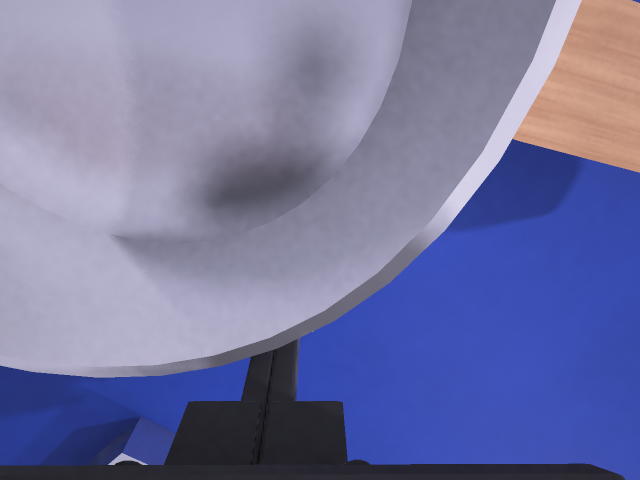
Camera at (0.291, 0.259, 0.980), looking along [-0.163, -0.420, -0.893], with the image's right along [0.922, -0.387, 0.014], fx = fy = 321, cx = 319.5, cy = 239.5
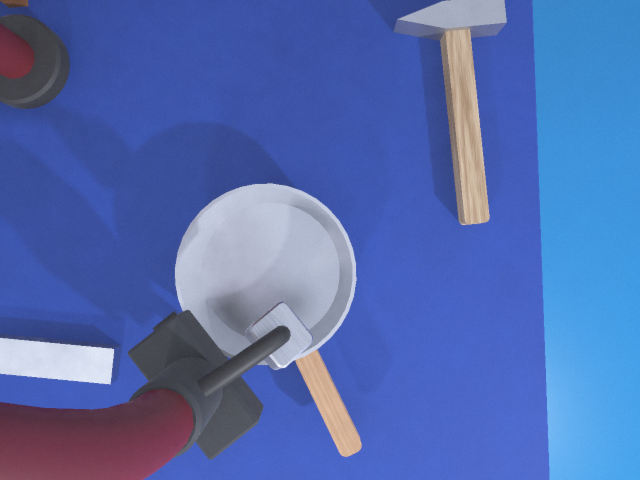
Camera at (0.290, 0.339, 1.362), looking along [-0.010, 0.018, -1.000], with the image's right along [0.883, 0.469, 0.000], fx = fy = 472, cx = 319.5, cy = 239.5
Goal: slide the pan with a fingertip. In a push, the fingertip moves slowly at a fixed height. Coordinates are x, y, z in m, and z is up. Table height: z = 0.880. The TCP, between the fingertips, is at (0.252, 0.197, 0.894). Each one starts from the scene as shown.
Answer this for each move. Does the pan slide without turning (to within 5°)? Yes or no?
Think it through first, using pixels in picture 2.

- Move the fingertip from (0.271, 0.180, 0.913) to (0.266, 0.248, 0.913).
Center of mass: (272, 277)
Path: (223, 389) to (253, 323)
Looking along the push, its line passes 0.002 m right of the center of mass.
That leaves almost no lever to turn it.
Answer: Yes

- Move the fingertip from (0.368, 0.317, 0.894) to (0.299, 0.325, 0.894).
Center of mass: (272, 277)
Path: (379, 306) to (321, 267)
Looking along the push, its line passes 0.036 m right of the center of mass.
Pushing on the right turns it counterclockwise.
Answer: No

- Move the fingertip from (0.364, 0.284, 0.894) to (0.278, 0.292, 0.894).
Center of mass: (272, 277)
Path: (360, 333) to (287, 286)
Looking along the push, its line passes 0.001 m right of the center of mass.
That leaves almost no lever to turn it.
Answer: Yes

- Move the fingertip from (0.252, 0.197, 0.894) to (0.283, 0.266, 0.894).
Center of mass: (272, 277)
Path: (219, 358) to (279, 311)
Looking along the push, its line passes 0.031 m right of the center of mass.
Pushing on the right turns it counterclockwise.
Answer: No

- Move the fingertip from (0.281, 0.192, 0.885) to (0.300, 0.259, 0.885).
Center of mass: (272, 277)
Path: (243, 375) to (292, 324)
Looking along the push, its line passes 0.047 m right of the center of mass.
Pushing on the right turns it counterclockwise.
Answer: No

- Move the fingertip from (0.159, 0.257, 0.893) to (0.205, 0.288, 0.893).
Center of mass: (272, 277)
Path: (164, 260) to (221, 254)
Looking along the push, its line passes 0.028 m left of the center of mass.
Pushing on the left turns it clockwise.
Answer: No
